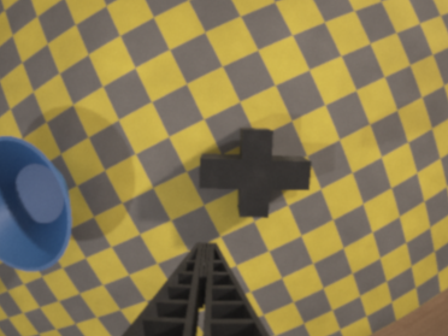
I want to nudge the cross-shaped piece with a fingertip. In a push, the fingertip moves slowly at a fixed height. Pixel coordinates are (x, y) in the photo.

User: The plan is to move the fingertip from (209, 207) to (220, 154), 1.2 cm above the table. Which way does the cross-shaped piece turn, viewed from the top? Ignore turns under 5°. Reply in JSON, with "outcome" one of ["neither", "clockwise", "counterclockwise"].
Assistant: {"outcome": "clockwise"}
